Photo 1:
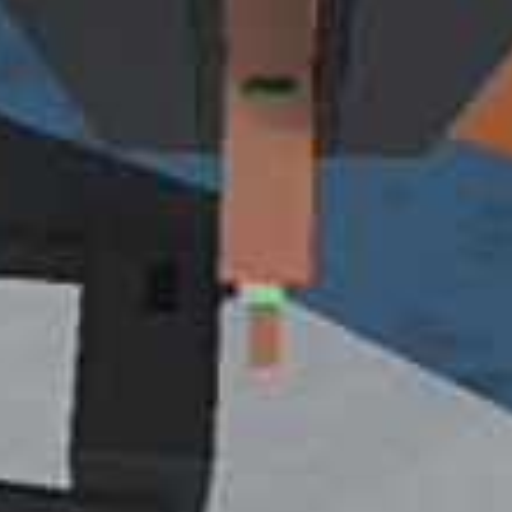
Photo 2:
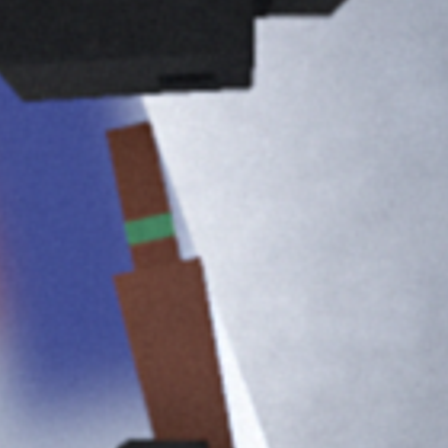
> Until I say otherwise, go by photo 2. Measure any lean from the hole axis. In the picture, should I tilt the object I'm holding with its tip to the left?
No
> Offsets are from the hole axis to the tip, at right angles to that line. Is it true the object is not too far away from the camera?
No
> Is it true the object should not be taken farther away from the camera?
Yes
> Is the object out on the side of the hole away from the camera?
Yes
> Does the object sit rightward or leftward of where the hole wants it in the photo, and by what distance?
Leftward, 5.6 mm
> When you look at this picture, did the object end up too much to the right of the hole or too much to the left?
left
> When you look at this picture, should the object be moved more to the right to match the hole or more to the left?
right
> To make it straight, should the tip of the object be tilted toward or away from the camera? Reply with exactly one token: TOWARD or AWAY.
TOWARD
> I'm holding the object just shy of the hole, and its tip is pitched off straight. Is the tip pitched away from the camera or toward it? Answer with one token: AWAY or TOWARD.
AWAY
